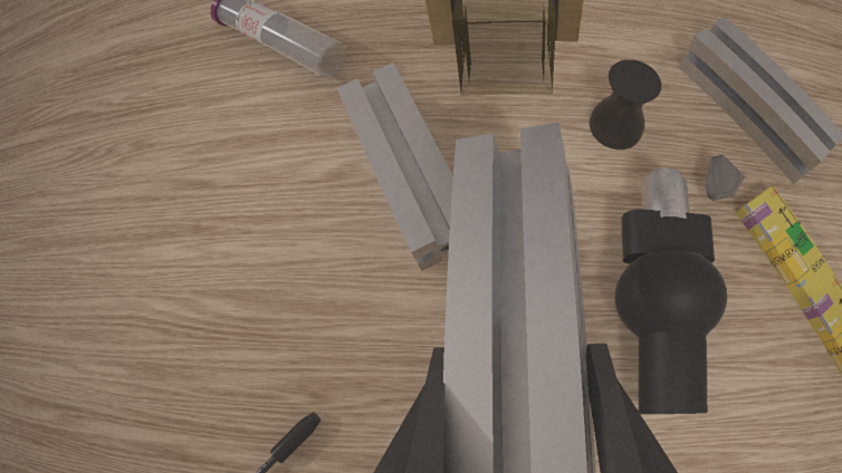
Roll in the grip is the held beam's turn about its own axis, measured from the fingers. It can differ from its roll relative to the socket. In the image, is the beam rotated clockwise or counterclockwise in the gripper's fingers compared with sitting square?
counterclockwise
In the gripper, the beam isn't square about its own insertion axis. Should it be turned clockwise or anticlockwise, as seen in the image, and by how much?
clockwise, 11°
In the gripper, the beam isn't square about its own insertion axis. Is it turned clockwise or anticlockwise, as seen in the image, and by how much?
anticlockwise, 11°
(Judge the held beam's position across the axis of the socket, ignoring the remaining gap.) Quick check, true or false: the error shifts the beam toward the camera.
True
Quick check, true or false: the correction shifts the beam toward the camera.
False
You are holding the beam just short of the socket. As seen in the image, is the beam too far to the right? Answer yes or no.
Yes
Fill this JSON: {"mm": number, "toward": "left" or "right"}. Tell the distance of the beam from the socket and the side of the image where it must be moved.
{"mm": 3.7, "toward": "left"}
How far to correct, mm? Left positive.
3.7 mm
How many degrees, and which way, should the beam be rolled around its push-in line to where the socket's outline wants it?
11° clockwise.
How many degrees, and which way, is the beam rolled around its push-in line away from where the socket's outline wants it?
11° counterclockwise.
